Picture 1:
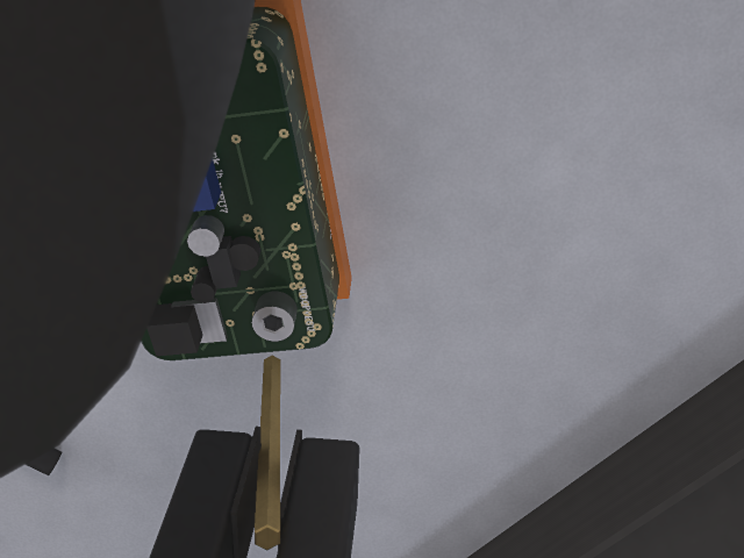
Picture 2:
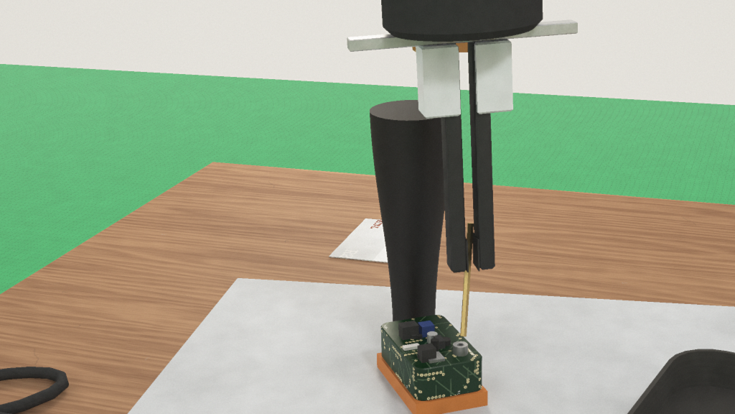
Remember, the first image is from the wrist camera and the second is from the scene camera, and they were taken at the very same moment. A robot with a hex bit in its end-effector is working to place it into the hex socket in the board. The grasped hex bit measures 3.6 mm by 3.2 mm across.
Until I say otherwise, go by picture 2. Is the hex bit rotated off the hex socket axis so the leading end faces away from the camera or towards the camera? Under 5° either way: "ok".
towards
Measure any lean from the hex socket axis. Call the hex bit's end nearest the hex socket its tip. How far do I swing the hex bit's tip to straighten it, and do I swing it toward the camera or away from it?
18°, away from the camera
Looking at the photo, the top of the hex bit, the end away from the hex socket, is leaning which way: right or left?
right
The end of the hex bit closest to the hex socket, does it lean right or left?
It leans left.
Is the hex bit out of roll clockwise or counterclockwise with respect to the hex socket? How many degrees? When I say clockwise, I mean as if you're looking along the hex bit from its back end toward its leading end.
10° clockwise
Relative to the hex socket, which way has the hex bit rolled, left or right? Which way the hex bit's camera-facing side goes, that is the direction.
left
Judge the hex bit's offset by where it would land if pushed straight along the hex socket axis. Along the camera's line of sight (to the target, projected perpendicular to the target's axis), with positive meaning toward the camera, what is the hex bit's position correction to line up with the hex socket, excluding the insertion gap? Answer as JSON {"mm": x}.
{"mm": -4}
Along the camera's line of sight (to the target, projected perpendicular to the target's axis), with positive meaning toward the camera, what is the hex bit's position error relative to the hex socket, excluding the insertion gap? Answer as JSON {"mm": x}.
{"mm": 4}
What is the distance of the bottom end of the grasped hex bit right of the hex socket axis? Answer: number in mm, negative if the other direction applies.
2
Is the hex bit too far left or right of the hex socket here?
right
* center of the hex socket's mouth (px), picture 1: (272, 324)
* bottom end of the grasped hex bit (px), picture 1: (272, 363)
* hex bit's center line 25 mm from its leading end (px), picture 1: (270, 417)
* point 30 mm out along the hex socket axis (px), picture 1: (247, 428)
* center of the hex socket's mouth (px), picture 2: (460, 344)
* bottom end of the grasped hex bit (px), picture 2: (463, 336)
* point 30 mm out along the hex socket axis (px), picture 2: (460, 294)
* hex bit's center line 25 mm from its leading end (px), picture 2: (466, 290)
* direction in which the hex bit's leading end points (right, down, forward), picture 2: [-0.06, 1.00, 0.01]
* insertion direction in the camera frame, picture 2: [0.03, 0.95, 0.32]
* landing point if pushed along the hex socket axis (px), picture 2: (463, 347)
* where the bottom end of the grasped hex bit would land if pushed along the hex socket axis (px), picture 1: (277, 342)
